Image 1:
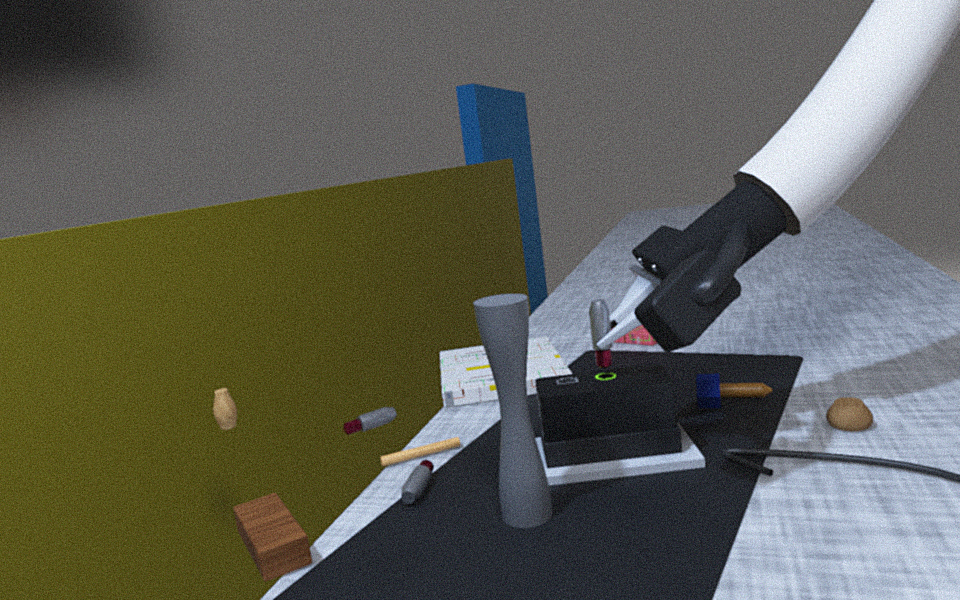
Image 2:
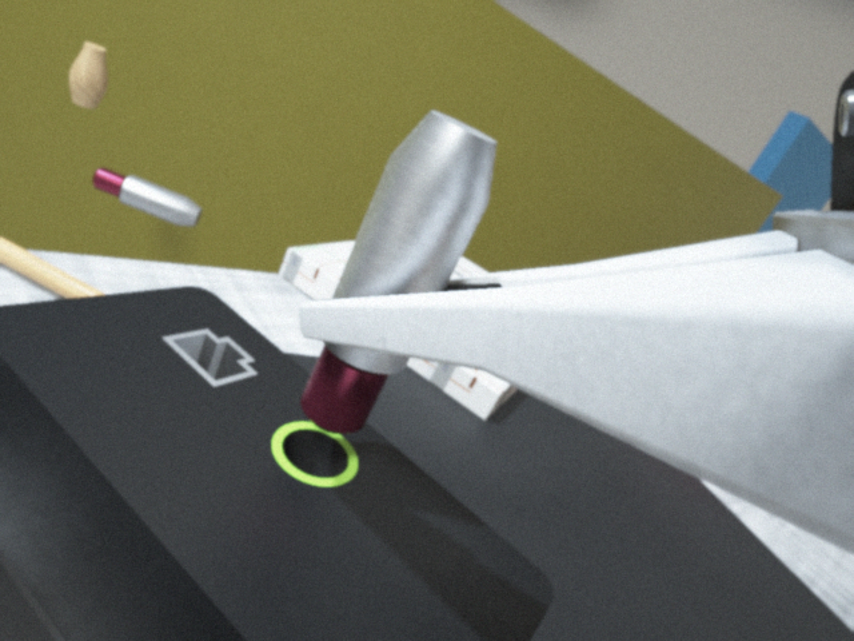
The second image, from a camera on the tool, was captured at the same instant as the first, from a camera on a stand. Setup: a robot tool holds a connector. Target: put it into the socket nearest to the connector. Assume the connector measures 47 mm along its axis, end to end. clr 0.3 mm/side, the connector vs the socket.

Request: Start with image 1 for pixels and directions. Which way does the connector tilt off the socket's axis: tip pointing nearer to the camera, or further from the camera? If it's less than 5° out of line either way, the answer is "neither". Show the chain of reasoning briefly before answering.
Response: If it were straight, the connector would be seen about 72° from end-on
It's seen about 72° from end-on
Its rear end leans 72 - 72 = 0°
So: neither

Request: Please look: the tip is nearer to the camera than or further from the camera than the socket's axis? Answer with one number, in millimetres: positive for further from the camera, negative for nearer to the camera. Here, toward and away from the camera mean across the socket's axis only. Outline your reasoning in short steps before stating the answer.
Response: Image 1: tip at (604, 366), socket at (605, 376)
Image 2: tip at (330, 417), socket at (315, 452)
Let g be the gap along the axis, d the offset away from image 1's camera, and s the offset to the right in image 1
s ≈ -0.2 mm
In image 1 it looks 6.8 mm out along the axis: 0.95 g + 0.32 d = 6.8
In image 2 it looks -0.3 mm across the axis (right is positive): 0.58 d + 0.81 s = -0.3
Solving: g = 7.2 mm, d = -0.2 mm
So: -0.2
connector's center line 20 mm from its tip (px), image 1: (601, 338)
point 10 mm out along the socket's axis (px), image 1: (604, 362)
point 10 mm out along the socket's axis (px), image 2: (338, 404)
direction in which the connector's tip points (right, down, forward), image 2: [-0.42, 0.83, 0.38]
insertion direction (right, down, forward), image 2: [-0.42, 0.83, 0.38]
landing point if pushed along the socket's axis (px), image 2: (314, 452)
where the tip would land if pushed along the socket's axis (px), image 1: (605, 376)

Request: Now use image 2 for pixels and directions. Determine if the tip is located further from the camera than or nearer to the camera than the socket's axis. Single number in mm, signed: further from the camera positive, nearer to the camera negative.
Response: -0.1
